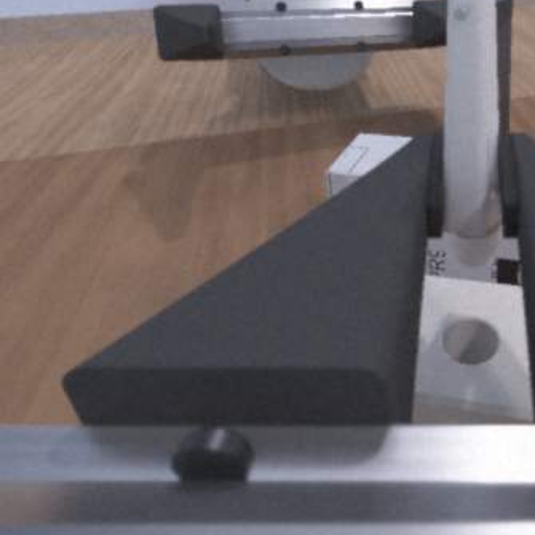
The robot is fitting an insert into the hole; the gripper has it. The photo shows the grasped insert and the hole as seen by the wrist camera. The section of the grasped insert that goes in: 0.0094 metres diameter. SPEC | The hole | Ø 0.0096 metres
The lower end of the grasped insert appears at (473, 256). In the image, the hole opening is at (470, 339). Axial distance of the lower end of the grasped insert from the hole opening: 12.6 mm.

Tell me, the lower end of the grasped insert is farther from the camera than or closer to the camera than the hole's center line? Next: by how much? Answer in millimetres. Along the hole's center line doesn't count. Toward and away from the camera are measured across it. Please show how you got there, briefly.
Tip at (473, 256), hole at (470, 339)
Gap along the axis ≈ 12.6 mm
Pushed straight in, it lands at (473, 314)
Its miss has a component of 24.9 px farther from the camera
Scale that way ≈ 4.46 px/mm
Offset = 24.9 / 4.46 = 5.6 mm
Final answer: Farther, 5.6 mm

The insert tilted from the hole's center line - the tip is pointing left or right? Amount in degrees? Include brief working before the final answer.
Tip at (473, 256)
30 mm back along its center line: (473, 91)
If it were straight, that would be at (473, 91)
The difference has a component of 0.2 px left
At about 6.72 px/mm, that's 0.2 / 6.72 = 0.0 mm
Its upper end leans asin(0.0 / 30) = 0° that way
Final answer: 0 degrees

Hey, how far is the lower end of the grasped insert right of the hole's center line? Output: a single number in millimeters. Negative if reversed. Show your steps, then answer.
Tip at (473, 256), hole at (470, 339)
Gap along the axis ≈ 12.6 mm
Pushed straight in, it lands at (473, 314)
Its miss has a component of 2.5 px right
Scale that way ≈ 5.75 px/mm
Offset = 2.5 / 5.75 = 0.4 mm
Final answer: 0.4
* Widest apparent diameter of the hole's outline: 57 px
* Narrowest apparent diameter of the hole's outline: 45 px
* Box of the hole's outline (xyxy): [442, 317, 499, 363]
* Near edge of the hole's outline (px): (470, 363)
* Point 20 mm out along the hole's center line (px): (470, 241)
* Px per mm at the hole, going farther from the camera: 4.7
